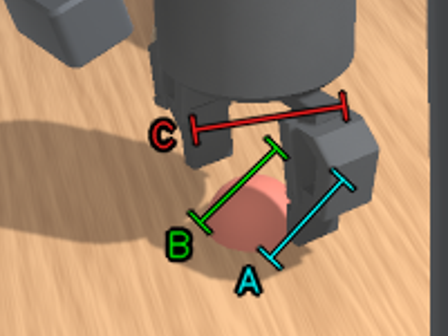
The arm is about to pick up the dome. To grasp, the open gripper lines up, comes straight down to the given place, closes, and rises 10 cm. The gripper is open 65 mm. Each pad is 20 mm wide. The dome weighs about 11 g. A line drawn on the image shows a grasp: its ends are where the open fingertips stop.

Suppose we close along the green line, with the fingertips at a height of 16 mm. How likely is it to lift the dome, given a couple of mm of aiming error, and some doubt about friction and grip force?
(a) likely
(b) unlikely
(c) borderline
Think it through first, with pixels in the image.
Open fingertips: [200, 222] and [276, 148]
Way in: clear.
The fingers overlap it by 5 mm from their tips.
They meet a corner or a slope.
That's too steep for friction to hold.
Answer: b
